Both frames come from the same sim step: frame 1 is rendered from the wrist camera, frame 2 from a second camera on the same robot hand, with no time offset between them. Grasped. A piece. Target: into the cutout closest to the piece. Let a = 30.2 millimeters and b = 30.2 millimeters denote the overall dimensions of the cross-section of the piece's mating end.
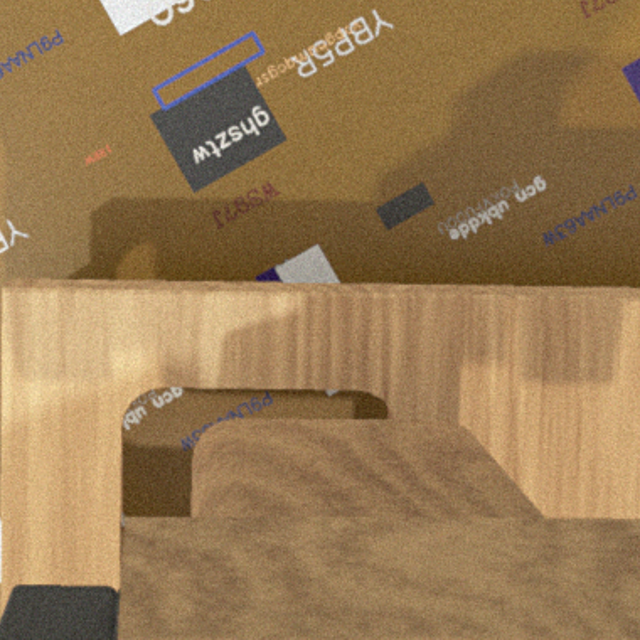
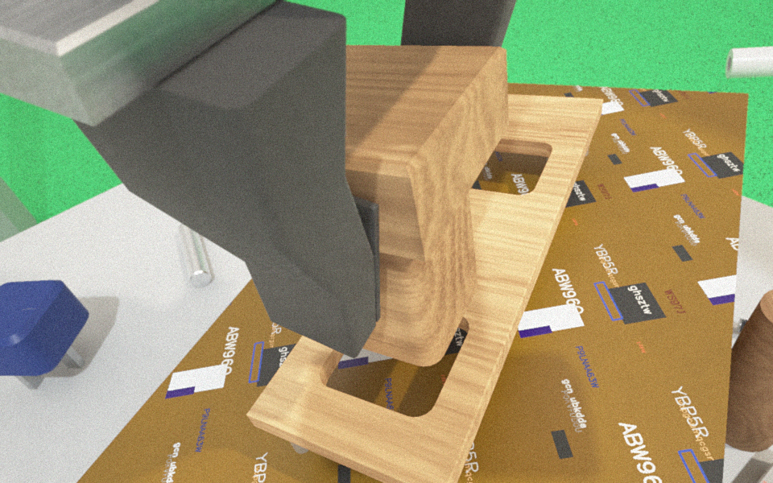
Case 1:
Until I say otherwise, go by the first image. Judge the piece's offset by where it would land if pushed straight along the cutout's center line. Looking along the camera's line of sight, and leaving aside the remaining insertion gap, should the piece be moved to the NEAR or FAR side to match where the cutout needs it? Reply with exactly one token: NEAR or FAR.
NEAR

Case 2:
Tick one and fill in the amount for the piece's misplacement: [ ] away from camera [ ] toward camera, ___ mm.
Away from camera, 2.3 mm

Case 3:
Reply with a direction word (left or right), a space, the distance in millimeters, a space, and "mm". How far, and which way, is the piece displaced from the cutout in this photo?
right 7.2 mm
